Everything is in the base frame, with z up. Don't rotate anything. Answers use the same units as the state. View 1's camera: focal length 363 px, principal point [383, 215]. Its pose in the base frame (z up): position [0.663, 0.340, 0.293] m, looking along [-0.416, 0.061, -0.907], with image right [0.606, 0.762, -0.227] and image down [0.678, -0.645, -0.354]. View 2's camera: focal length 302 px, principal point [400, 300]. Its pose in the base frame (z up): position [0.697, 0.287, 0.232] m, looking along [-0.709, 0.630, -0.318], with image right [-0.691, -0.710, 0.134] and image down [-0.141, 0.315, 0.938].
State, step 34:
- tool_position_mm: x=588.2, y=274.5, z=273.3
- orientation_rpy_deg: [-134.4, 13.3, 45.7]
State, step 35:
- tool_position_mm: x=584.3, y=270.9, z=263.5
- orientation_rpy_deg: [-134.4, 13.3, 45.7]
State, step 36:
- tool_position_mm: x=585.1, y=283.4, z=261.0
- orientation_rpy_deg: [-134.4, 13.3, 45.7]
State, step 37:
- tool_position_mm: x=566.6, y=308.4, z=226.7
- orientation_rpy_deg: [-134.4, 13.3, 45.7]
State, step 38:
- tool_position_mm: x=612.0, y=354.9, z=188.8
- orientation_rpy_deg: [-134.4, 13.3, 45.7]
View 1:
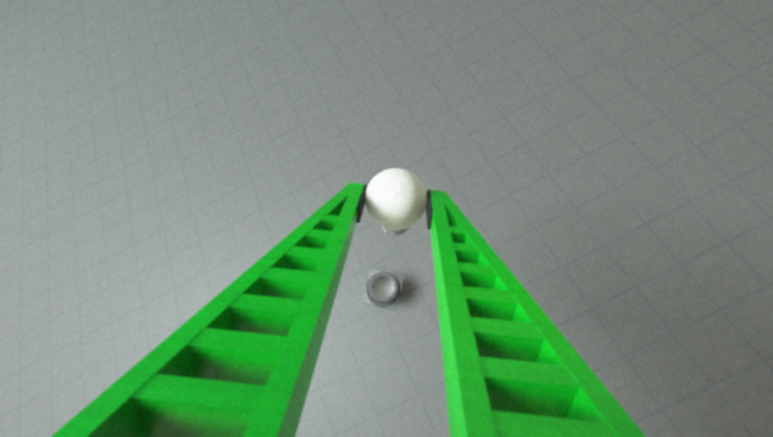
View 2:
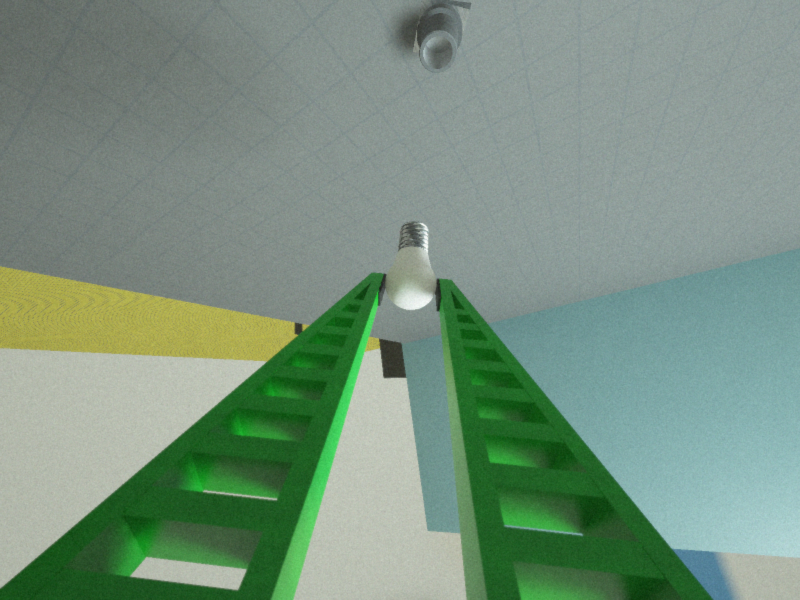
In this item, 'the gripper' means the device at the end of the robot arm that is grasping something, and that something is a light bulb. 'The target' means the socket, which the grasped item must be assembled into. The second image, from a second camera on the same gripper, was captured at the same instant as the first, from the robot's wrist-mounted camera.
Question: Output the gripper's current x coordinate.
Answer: 612.0 mm
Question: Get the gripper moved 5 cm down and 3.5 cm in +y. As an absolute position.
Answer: x=612.0, y=389.9, z=138.8
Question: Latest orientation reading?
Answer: [-134.4, 13.3, 45.7]
